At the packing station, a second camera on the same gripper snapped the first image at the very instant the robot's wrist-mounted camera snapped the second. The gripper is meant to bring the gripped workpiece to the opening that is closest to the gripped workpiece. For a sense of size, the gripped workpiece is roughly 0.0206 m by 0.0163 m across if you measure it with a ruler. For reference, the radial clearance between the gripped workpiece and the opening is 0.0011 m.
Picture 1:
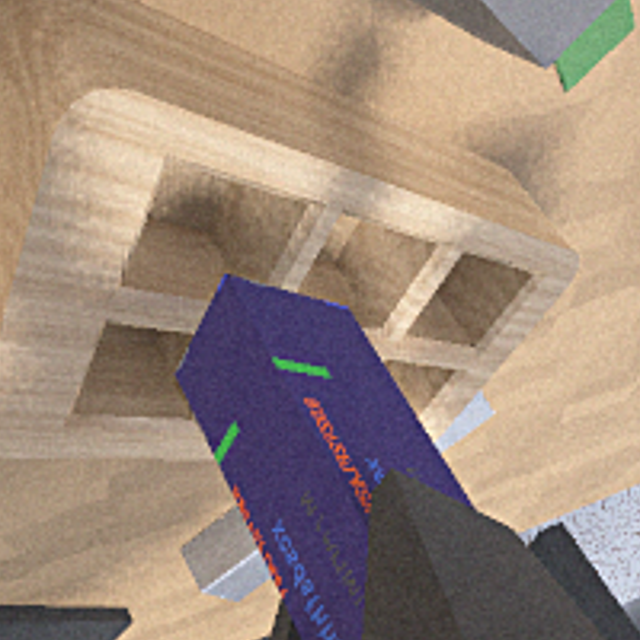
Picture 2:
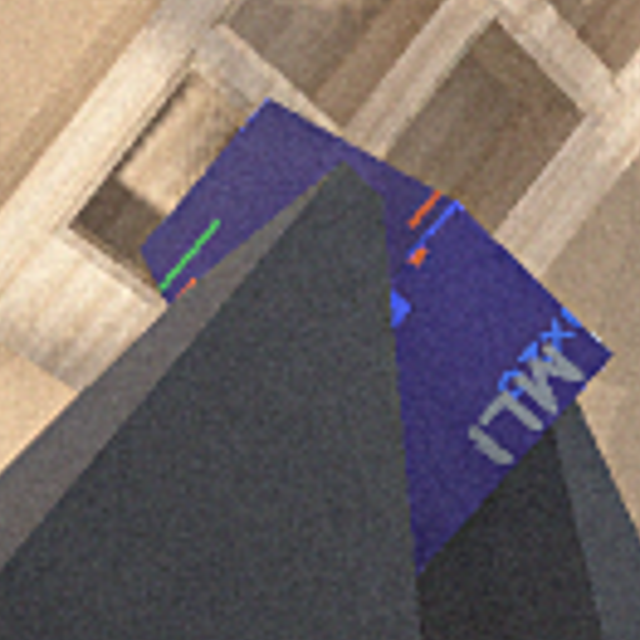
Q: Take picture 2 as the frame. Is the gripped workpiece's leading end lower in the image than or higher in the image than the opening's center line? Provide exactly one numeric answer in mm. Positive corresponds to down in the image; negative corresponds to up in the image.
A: 0.6

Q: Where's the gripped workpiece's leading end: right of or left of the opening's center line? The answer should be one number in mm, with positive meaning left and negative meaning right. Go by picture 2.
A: -4.1

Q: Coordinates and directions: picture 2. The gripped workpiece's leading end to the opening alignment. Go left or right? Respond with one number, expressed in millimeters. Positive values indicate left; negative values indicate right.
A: 4.1

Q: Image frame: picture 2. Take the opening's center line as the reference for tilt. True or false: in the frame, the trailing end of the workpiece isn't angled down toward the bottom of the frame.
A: False

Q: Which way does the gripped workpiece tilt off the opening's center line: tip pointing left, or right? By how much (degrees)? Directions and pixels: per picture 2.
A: right, 3.3°

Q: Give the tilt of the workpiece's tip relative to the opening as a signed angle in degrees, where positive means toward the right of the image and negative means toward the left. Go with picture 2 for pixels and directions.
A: +3.3°
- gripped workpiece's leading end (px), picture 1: (262, 339)
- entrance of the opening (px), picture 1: (220, 251)
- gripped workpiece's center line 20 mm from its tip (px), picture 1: (321, 445)
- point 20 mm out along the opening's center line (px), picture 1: (282, 353)
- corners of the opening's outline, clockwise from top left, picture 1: (172, 169), (313, 211), (257, 315), (124, 293)
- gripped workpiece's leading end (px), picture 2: (260, 223)
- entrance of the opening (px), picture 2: (195, 200)
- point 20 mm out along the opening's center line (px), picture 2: (239, 231)
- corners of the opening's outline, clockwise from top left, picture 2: (194, 68), (314, 173), (196, 323), (68, 229)
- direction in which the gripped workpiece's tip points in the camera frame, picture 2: [-0.31, -0.34, 0.88]
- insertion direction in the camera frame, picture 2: [-0.37, -0.30, 0.88]
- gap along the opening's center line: 13.3 mm
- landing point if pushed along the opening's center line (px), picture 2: (230, 203)
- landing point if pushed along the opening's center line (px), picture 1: (223, 275)

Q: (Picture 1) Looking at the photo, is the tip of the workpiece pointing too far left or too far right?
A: It's pointing too far right.

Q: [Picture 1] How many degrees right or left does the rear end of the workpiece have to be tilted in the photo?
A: 1.6° right.
